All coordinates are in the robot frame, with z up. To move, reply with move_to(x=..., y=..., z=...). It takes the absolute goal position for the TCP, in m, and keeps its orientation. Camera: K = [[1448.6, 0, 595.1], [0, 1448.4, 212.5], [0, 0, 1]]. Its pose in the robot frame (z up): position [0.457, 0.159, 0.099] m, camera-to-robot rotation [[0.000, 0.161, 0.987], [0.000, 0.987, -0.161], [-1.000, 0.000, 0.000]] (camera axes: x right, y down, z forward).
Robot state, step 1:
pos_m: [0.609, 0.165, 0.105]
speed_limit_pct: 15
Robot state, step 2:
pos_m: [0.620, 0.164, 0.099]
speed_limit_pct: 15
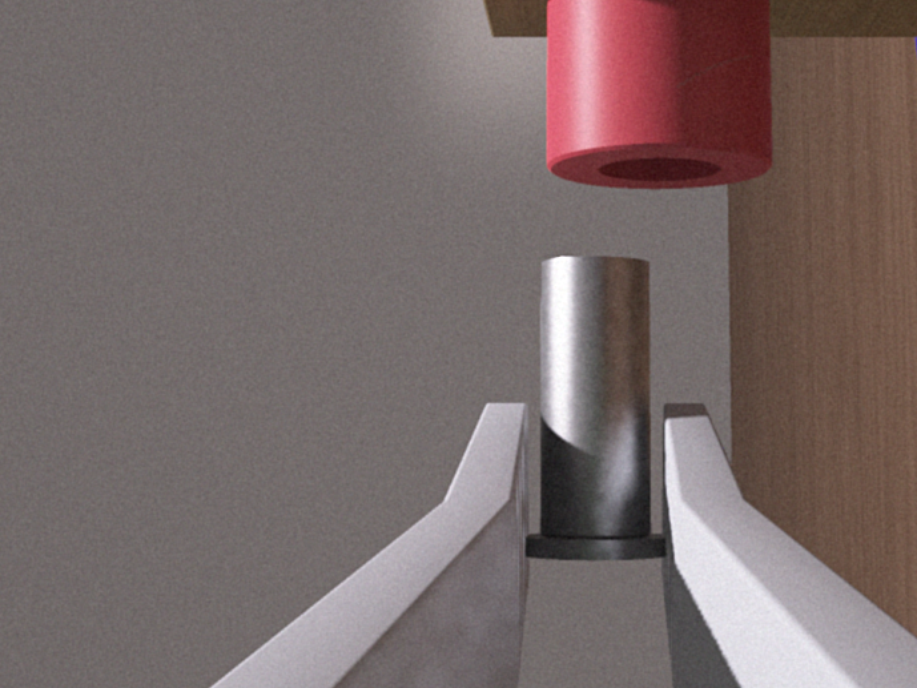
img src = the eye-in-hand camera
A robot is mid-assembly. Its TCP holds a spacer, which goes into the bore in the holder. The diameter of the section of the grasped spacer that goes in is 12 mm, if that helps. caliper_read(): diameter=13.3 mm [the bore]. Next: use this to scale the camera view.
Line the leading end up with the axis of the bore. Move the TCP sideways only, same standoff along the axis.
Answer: move_to(x=0.614, y=0.164, z=0.092)
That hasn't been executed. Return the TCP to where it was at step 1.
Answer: move_to(x=0.609, y=0.165, z=0.105)
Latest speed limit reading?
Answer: 15%
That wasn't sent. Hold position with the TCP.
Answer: move_to(x=0.620, y=0.164, z=0.099)
